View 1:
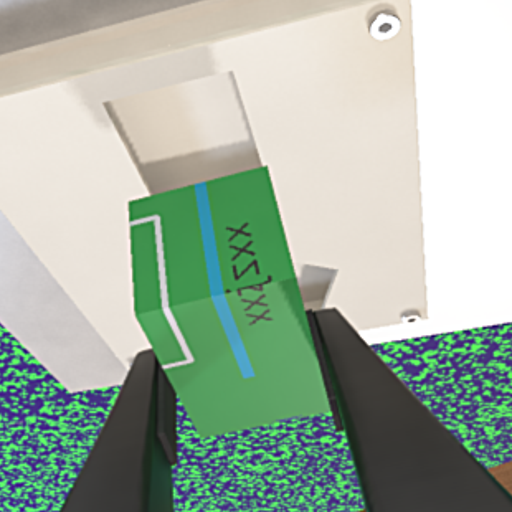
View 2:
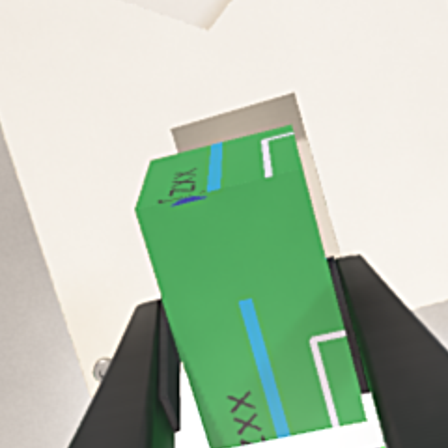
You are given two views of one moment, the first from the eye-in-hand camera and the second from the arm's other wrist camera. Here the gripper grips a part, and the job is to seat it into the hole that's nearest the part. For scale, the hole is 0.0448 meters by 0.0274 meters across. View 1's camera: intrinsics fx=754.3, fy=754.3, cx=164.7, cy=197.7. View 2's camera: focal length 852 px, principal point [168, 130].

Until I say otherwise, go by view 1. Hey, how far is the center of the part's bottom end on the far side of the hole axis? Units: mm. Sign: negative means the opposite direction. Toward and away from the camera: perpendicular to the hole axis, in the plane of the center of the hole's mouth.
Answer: -1.0
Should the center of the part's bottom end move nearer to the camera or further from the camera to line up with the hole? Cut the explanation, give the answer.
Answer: further
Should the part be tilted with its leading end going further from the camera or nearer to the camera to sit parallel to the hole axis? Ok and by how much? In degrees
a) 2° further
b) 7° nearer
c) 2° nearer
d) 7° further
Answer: b
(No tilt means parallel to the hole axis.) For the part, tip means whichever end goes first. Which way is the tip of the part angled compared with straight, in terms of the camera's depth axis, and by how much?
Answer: Away from the camera, 7°
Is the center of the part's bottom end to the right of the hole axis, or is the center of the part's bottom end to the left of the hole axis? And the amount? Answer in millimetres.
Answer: right, 4.0 mm
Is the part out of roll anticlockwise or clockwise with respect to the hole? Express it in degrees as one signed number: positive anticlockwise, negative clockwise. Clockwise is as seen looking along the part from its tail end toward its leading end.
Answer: -1
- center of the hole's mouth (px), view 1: [195, 156]
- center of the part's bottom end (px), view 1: [223, 257]
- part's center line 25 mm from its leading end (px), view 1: [242, 366]
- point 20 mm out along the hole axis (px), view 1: [201, 229]
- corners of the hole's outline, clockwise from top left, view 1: [101, 102], [232, 70], [274, 202], [165, 225]
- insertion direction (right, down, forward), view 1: [-0.03, -0.78, 0.62]
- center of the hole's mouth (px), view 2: [261, 209]
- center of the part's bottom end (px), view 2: [251, 252]
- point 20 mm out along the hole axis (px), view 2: [268, 234]
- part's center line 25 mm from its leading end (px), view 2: [253, 317]
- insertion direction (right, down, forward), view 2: [0.03, -0.14, 0.99]
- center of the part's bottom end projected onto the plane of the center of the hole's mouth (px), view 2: [243, 216]
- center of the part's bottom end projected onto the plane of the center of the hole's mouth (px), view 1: [213, 152]
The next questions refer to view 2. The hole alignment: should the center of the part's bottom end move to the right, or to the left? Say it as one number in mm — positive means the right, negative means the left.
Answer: +3.9
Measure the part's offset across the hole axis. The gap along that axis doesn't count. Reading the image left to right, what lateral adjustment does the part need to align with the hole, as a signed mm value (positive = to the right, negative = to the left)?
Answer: +3.9 mm
